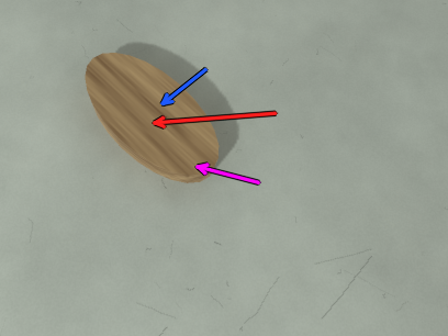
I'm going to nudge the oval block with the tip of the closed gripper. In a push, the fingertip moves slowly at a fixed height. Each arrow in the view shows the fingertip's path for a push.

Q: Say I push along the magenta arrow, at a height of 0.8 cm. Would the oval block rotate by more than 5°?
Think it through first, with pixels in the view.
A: The push goes from [258, 182] to [197, 166].
In the view, it goes mostly left.
The center of mass is at [149, 115].
The push's line passes below the center of mass.
Pushing left, below the center of mass, turns it clockwise.
Answer: Yes.
